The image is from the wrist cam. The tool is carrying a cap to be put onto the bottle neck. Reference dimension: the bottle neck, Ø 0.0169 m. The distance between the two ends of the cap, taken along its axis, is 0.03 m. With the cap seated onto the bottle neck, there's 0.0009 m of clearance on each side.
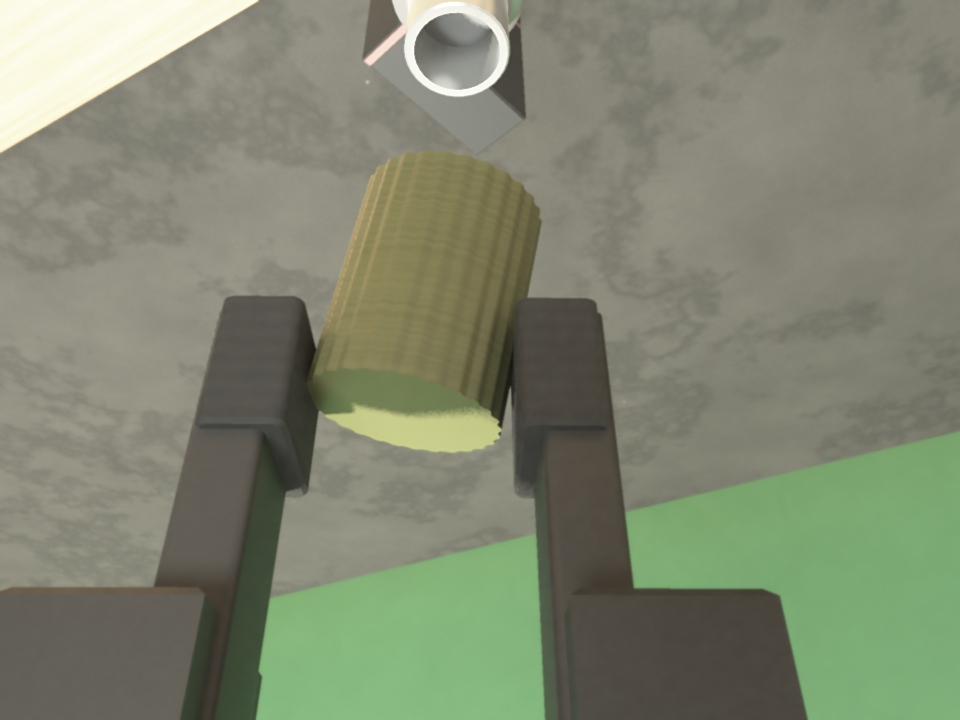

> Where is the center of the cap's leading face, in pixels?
(454, 210)

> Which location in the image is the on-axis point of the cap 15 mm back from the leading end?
(430, 306)

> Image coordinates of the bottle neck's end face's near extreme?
(458, 3)

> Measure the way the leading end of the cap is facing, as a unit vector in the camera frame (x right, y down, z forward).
[0.19, -0.88, 0.43]

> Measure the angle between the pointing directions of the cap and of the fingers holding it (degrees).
15°

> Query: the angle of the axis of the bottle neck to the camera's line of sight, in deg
33°

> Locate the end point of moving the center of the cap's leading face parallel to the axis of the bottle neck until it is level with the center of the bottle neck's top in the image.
(457, 52)

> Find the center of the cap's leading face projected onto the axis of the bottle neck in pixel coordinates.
(453, 211)

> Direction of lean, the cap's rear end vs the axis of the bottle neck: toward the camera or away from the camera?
away

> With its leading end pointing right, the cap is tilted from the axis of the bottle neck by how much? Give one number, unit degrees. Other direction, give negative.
11

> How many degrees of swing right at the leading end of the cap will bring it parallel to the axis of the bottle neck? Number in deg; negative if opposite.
-11

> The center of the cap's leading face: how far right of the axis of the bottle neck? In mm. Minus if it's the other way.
0.1
